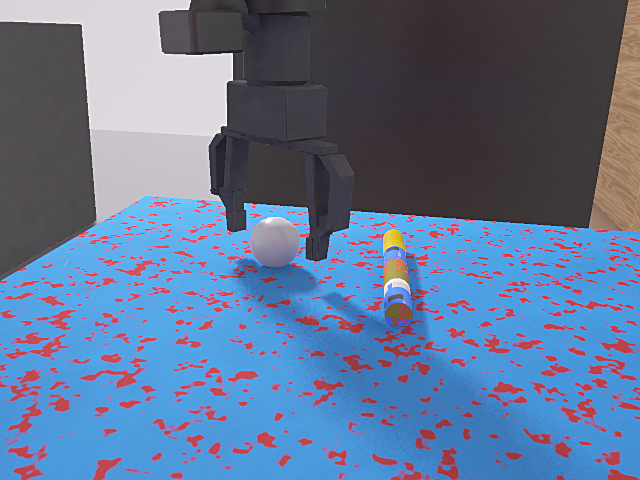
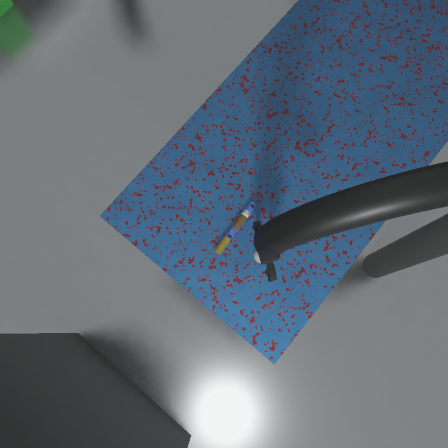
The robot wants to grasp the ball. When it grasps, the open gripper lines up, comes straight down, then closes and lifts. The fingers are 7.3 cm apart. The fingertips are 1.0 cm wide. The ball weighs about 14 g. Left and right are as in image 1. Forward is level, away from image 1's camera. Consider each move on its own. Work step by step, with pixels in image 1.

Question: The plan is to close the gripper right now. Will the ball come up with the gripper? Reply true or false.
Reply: Open fingertips: (240, 231) and (311, 256)
Their height above the table: 1.7 cm
Way in: clear.
The fingers overlap it by 1.8 cm from their tips.
Width at the pads: 3.5 cm
Once gripped, the pads press on it head-on.
Weight: about 14 g
Center of mass: (275, 242), 0.2 cm horizontally from the middle of where it's gripped
The pads can hold that.
Answer: true

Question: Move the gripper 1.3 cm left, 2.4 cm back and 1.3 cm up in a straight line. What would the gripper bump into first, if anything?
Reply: Path of the gripper's tip: (274, 243) to (252, 234)
Height above the table: 1.7 cm to 3.1 cm
Nothing is in the way.
Answer: Nothing

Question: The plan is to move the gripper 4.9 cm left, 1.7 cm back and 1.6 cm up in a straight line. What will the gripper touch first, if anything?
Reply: Path of the gripper's tip: (274, 243) to (198, 226)
Height above the table: 1.7 cm to 3.3 cm
Nothing is in the way.
Answer: Nothing

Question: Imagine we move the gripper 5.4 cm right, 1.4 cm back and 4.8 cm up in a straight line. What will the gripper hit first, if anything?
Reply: Path of the gripper's tip: (274, 243) to (356, 183)
Height above the table: 1.7 cm to 6.5 cm
Nothing is in the way.
Answer: Nothing
